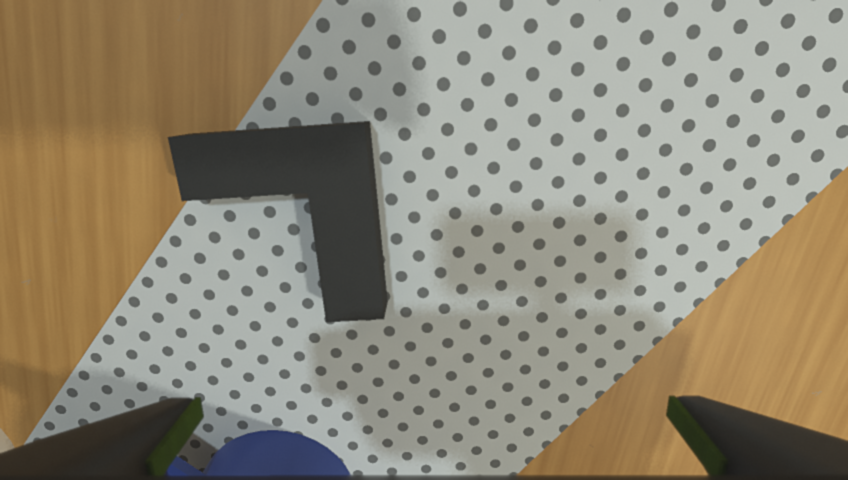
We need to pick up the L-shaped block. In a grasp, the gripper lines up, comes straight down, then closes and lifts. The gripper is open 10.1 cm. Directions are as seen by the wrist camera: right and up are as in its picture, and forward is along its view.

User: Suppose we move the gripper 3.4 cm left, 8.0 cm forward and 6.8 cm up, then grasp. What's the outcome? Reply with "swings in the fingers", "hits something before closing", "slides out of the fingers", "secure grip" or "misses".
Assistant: hits something before closing
